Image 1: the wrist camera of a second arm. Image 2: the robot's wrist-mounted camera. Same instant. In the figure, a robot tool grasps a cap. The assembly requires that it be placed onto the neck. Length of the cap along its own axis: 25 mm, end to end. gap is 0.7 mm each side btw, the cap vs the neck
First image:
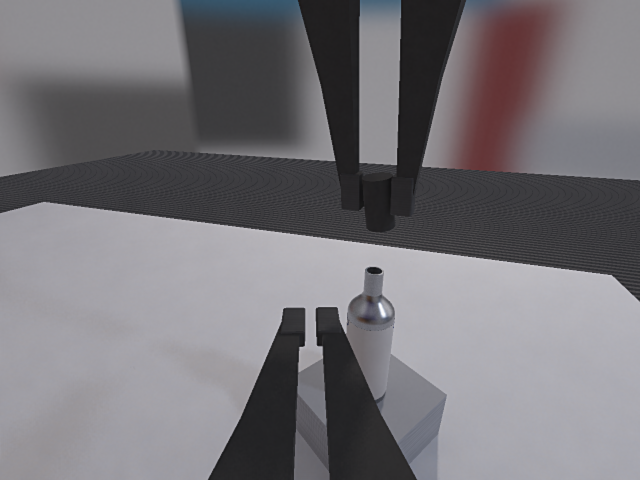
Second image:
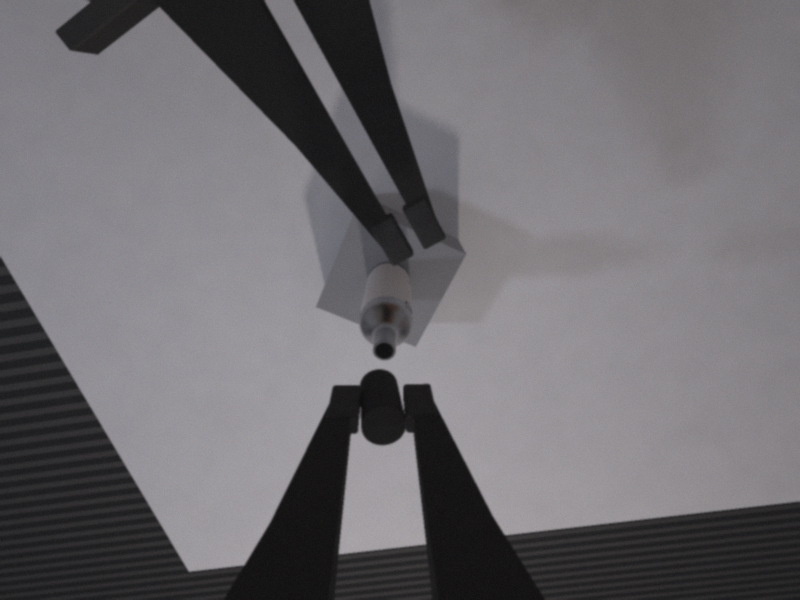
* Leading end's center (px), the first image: (380, 226)
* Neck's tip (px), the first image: (374, 270)
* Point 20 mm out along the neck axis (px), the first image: (377, 235)
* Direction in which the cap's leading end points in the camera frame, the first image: [0.14, 0.89, 0.43]
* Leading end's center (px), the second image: (378, 385)
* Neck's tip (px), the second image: (384, 350)
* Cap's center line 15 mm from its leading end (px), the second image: (381, 408)
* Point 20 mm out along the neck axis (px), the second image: (382, 377)
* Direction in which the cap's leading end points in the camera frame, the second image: [-0.12, -0.30, 0.95]
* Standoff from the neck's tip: 25.2 mm
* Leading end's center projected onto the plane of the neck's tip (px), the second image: (381, 350)
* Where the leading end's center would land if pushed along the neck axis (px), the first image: (376, 271)

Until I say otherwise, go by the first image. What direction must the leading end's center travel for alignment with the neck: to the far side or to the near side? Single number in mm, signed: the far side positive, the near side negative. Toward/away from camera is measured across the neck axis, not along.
0.3

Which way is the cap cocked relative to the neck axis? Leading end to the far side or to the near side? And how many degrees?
4° to the far side

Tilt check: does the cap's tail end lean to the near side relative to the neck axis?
Yes

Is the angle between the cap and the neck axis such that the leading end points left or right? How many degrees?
8° right

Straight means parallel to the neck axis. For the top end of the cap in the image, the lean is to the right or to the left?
left
